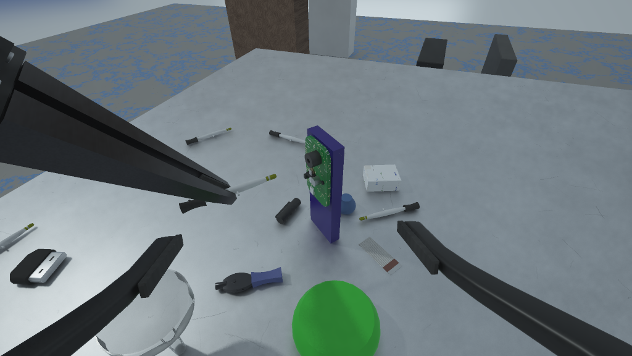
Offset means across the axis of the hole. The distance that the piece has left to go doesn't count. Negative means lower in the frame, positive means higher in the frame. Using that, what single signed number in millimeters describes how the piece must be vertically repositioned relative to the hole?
+1.5 mm

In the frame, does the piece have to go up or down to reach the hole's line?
It has to go up in the frame.

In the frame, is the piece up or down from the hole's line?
It's down from the line in the frame.

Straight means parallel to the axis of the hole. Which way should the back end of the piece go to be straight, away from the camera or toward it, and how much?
Toward the camera, 6 degrees.

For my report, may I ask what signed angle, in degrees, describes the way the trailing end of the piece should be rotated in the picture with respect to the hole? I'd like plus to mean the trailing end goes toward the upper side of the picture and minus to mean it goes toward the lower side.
-2°
